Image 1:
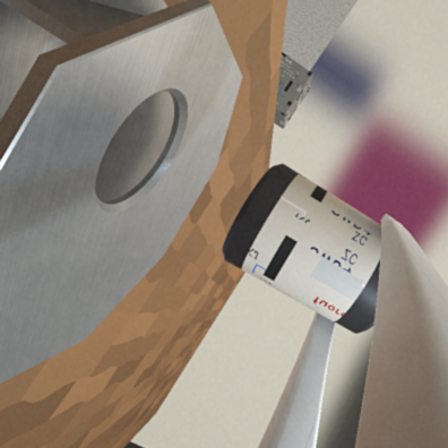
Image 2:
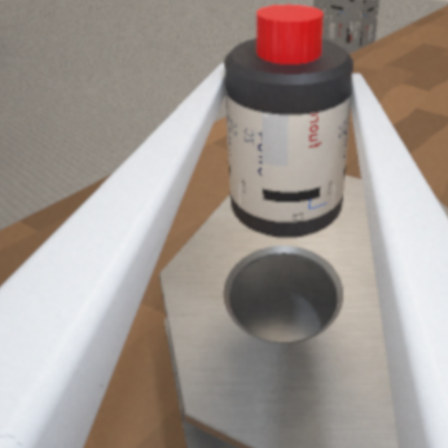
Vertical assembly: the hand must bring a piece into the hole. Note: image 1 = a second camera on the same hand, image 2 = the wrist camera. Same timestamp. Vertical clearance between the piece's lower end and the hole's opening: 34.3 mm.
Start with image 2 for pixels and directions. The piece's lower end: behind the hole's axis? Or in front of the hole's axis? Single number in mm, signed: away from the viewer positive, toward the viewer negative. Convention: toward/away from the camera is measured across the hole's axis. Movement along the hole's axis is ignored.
5
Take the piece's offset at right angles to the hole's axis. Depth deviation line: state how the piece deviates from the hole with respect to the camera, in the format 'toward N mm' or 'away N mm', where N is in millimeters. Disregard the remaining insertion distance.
away 5 mm
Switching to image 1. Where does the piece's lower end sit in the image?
(250, 209)
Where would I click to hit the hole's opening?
(146, 153)
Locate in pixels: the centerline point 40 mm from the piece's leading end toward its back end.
(350, 269)
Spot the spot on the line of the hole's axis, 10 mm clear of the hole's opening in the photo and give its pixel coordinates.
(176, 171)
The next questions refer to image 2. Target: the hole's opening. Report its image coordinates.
(283, 288)
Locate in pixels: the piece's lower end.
(286, 203)
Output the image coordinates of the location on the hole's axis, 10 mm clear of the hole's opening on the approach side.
(284, 267)
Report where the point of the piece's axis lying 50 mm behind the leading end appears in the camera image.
(288, 66)
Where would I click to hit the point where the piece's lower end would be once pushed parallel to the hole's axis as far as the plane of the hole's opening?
(284, 278)
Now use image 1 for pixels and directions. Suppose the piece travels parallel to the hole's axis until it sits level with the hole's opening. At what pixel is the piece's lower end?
(154, 151)
